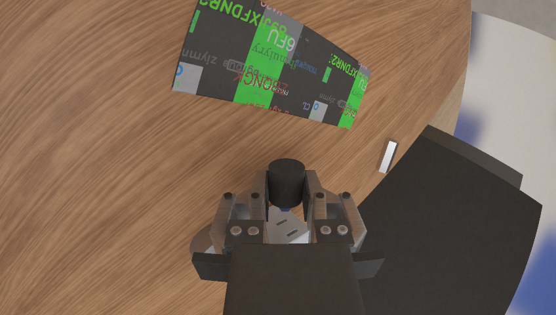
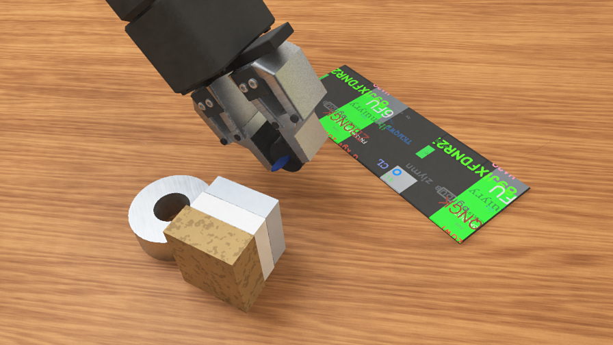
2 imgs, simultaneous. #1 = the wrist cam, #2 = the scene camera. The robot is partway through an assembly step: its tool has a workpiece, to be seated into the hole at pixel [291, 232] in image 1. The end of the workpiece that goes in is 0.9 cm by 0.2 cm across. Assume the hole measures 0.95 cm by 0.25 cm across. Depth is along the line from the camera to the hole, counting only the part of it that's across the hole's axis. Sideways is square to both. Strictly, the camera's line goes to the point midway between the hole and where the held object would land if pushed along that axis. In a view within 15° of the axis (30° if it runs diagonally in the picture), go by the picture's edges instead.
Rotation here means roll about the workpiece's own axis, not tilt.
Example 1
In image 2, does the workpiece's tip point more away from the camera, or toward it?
Toward
